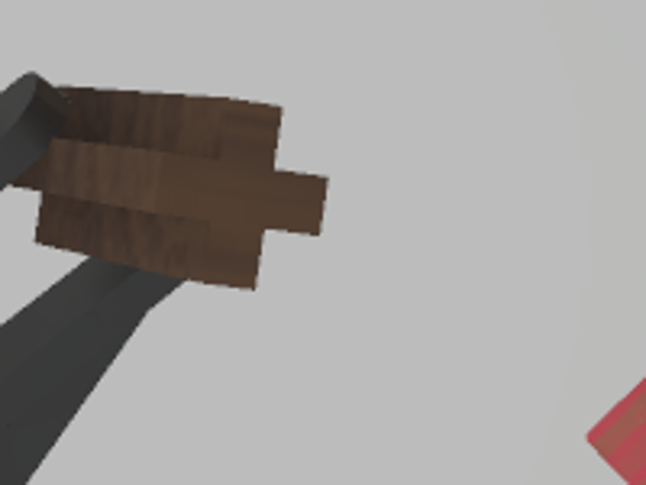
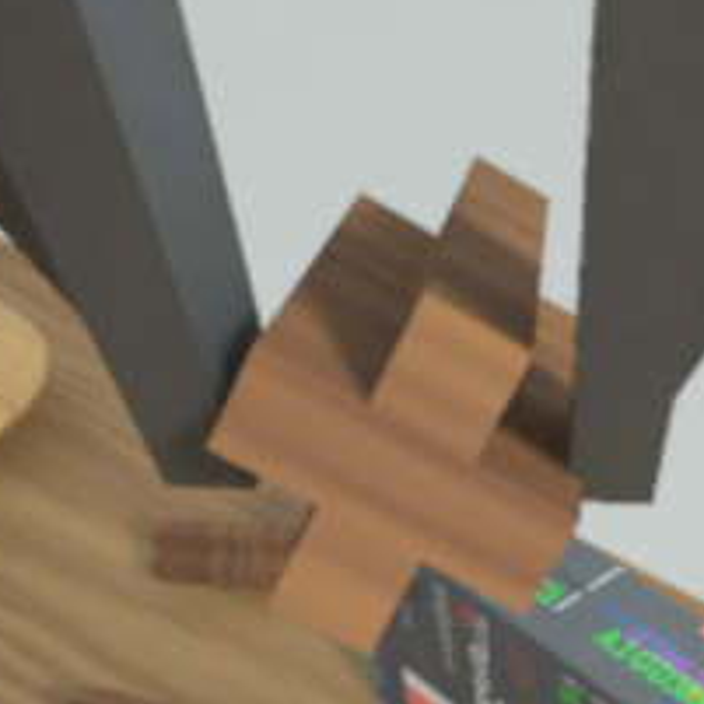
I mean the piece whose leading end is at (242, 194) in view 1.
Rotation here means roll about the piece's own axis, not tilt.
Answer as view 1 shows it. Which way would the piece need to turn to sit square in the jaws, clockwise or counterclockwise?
clockwise
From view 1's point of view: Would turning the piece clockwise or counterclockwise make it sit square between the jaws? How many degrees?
27° clockwise
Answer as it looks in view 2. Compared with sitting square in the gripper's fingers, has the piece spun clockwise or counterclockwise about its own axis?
clockwise
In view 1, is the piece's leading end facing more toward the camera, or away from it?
toward
